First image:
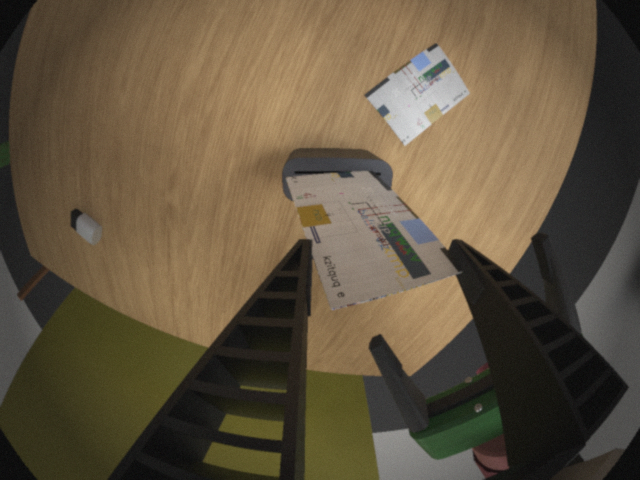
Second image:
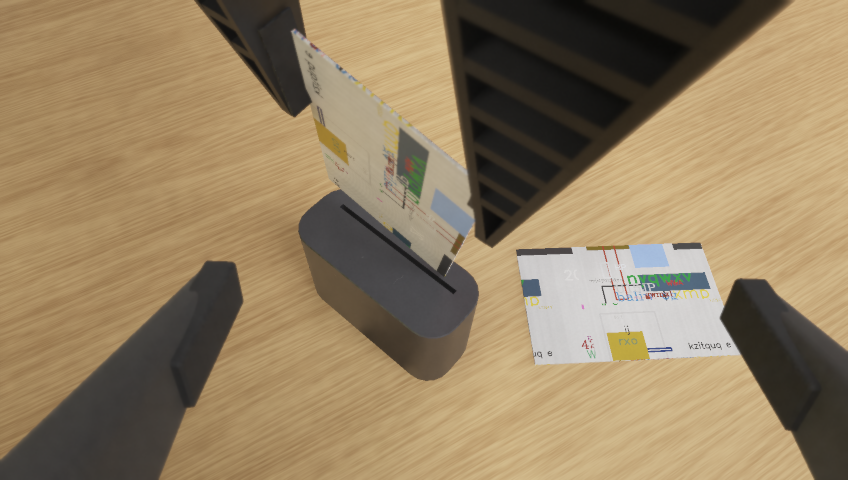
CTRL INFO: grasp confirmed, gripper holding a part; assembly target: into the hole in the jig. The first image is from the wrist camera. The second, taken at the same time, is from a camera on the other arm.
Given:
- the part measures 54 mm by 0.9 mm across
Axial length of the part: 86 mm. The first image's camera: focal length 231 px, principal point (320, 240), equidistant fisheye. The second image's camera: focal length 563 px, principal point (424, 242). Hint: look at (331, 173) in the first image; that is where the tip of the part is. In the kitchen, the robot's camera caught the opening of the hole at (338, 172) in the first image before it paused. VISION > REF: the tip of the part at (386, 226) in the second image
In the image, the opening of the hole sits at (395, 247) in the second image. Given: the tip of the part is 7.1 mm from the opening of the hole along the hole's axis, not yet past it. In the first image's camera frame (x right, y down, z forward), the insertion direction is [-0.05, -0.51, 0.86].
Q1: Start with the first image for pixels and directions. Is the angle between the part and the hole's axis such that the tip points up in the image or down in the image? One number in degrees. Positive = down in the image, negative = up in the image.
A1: -11
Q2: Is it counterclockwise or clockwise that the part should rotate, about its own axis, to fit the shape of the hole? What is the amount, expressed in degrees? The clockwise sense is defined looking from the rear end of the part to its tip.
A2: 1° clockwise
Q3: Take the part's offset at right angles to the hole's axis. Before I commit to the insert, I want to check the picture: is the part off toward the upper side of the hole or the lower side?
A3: It's off toward the upper side in the picture.
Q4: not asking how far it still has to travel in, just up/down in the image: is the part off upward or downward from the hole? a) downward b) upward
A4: b
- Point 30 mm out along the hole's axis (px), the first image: (346, 186)
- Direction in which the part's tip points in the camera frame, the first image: [-0.26, -0.64, 0.72]
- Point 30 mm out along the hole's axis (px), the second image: (394, 198)
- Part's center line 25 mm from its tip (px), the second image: (386, 203)
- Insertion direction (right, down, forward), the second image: [-0.03, 0.52, 0.85]
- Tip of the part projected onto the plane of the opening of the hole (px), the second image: (386, 237)
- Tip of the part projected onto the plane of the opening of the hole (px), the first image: (330, 170)
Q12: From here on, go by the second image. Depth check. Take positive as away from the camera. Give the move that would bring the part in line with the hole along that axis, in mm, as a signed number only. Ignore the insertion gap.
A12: -4
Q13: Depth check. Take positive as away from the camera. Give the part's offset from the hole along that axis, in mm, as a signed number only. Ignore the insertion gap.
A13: +4
